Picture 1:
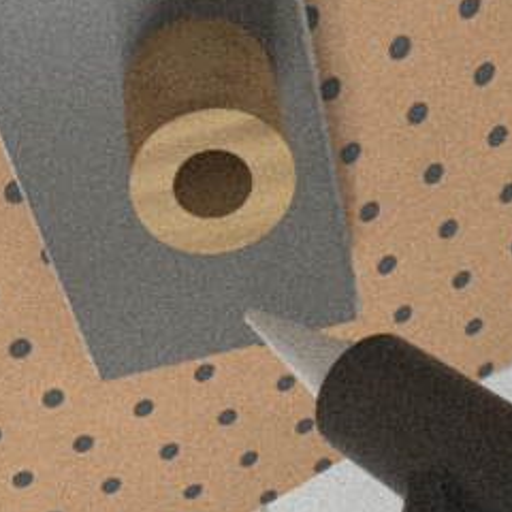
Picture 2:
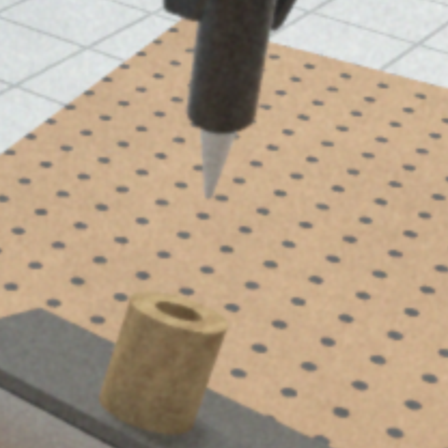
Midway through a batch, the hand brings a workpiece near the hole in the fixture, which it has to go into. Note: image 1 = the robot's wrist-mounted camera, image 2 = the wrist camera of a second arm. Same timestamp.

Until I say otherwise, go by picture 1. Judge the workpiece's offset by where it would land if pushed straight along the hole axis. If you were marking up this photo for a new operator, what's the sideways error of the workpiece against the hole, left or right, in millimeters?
Right, 2 mm
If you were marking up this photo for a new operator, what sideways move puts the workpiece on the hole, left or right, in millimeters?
Left, 2 mm
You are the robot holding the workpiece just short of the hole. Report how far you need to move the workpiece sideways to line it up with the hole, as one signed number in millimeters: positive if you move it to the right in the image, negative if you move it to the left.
-2 mm
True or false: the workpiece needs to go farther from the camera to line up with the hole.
False
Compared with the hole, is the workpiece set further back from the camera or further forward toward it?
Further back
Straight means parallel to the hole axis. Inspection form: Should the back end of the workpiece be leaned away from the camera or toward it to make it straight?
The back end should be leaned 8° away from the camera.
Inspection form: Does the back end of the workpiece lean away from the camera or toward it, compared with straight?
The back end leans 8° toward the camera.
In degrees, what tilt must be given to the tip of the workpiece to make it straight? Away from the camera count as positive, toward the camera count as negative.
-8°
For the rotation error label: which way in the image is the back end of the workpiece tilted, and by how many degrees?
Right, 29°
